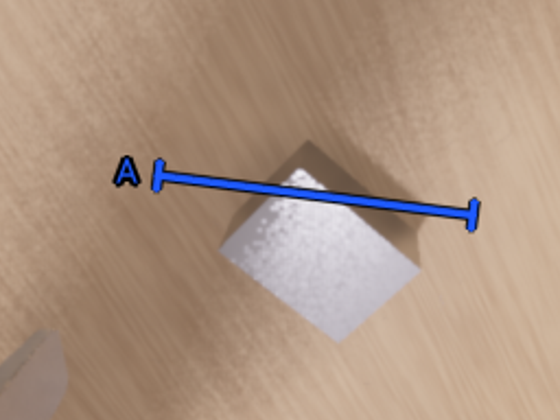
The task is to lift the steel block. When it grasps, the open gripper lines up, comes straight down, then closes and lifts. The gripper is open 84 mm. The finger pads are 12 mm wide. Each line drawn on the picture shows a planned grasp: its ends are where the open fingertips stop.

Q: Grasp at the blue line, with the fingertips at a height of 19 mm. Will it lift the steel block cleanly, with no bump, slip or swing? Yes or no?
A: No
